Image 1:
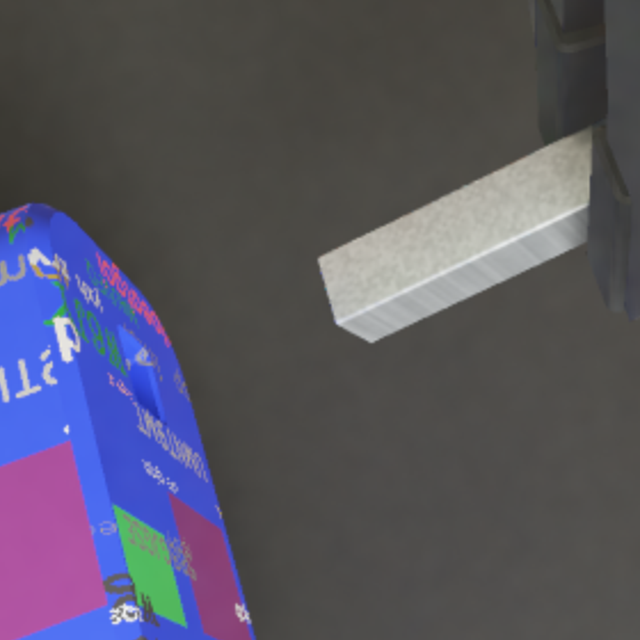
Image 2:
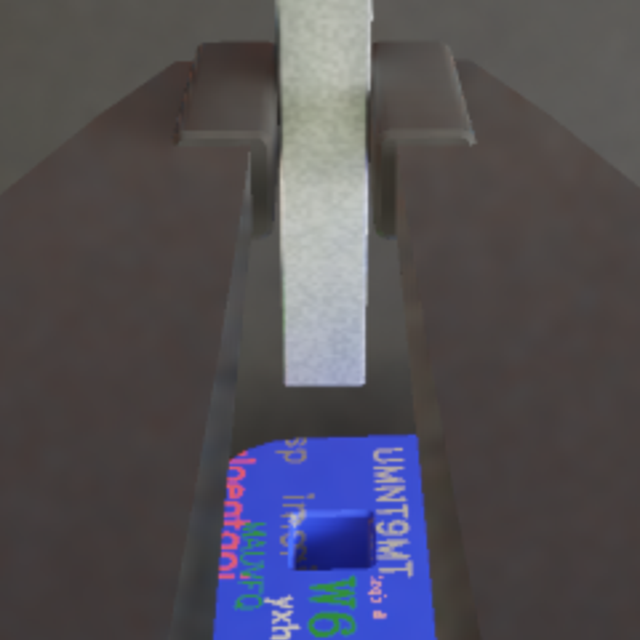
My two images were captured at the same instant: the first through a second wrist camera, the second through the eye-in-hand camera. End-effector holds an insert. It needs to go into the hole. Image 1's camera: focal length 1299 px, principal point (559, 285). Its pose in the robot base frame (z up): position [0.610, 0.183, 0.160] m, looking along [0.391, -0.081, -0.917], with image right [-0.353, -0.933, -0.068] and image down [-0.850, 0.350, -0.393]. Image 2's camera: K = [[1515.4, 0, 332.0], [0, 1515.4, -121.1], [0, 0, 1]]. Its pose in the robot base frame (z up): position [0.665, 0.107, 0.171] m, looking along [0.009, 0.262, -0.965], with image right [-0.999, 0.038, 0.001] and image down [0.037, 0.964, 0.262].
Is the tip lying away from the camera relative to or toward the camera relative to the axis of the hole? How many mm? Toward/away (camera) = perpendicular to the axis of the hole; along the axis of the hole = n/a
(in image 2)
0 mm

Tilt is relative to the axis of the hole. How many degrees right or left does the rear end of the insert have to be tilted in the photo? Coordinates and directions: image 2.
2° left.

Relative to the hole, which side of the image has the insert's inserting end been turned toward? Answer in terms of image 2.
Left

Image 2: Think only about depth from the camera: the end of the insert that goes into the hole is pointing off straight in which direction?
Away from the camera

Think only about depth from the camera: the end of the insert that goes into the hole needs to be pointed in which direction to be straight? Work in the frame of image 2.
Toward the camera
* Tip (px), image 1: (344, 301)
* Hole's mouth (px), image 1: (142, 375)
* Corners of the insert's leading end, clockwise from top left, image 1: (315, 256), (352, 279), (371, 344), (335, 324)
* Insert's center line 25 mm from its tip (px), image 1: (558, 198)
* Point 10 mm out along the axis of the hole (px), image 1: (235, 341)
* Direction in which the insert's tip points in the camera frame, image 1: [-0.89, 0.41, 0.19]
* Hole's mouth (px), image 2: (332, 539)
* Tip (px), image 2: (324, 354)
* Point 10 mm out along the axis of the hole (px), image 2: (328, 456)
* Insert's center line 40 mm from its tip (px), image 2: (323, 35)
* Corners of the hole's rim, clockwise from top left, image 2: (293, 514), (370, 511), (372, 565), (291, 568)
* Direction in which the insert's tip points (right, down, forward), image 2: [0.00, 0.85, 0.52]
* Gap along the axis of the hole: 22 mm
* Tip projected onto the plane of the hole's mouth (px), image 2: (332, 539)
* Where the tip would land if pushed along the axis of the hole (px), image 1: (142, 375)
